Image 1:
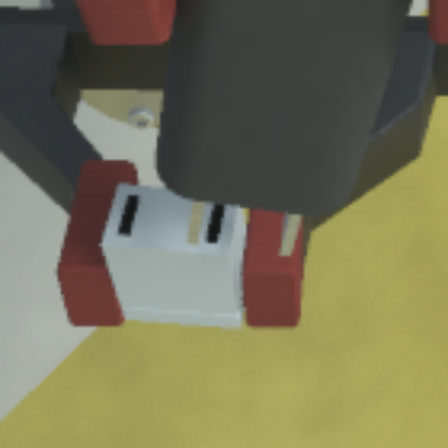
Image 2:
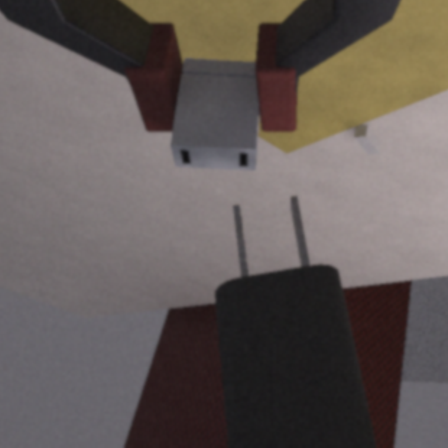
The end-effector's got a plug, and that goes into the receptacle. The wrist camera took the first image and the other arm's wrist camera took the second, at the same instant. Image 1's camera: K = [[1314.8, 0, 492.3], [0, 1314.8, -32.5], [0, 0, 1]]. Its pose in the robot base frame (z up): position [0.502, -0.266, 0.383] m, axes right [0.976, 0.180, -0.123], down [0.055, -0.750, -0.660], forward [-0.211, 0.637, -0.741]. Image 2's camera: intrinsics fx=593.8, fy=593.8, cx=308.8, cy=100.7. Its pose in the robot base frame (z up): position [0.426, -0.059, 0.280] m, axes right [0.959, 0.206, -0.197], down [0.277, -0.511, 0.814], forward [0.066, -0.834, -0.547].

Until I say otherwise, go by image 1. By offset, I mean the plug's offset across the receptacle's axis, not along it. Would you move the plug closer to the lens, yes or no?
No
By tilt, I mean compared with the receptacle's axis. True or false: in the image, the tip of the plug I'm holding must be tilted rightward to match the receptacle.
True
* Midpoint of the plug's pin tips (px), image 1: x=241, y=231
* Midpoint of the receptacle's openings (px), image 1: x=172, y=218
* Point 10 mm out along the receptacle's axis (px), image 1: x=163, y=182
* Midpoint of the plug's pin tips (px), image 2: x=265, y=205
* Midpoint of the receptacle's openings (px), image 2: x=214, y=158
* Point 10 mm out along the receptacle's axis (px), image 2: x=209, y=200
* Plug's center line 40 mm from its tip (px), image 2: x=295, y=401
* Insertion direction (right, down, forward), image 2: [0.01, -0.84, 0.55]
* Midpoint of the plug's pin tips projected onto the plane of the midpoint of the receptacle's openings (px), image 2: x=267, y=172
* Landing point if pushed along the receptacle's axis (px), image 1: x=245, y=260
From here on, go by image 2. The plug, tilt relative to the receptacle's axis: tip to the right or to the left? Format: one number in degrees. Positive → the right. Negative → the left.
-11
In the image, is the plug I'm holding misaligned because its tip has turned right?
No
